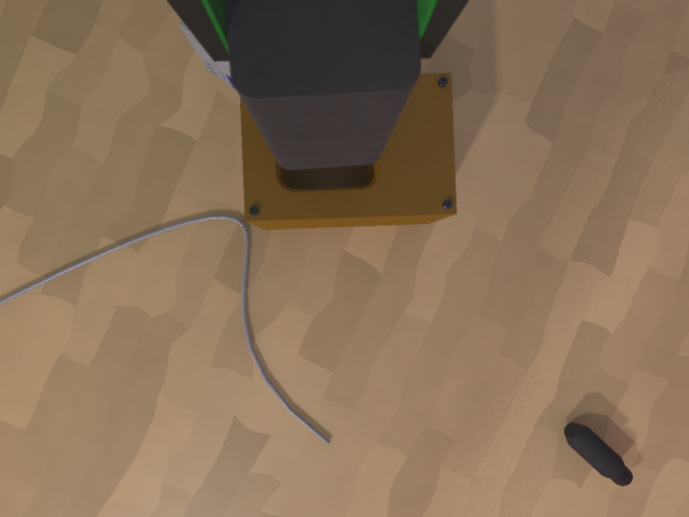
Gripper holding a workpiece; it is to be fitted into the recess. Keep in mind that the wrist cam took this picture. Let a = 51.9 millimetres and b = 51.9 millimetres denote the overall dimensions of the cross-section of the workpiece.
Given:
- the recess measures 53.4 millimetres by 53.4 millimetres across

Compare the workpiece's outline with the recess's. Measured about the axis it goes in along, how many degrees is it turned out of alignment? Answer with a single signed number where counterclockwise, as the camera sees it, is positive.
+2 degrees
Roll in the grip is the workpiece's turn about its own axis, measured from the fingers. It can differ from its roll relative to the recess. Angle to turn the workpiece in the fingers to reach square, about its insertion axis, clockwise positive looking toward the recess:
+2°
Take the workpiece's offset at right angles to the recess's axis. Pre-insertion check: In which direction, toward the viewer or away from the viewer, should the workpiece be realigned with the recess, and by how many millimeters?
Toward the viewer, 3.4 mm
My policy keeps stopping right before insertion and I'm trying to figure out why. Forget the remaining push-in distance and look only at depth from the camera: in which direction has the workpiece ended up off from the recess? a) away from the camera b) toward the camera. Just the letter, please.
a
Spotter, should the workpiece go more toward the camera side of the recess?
Yes
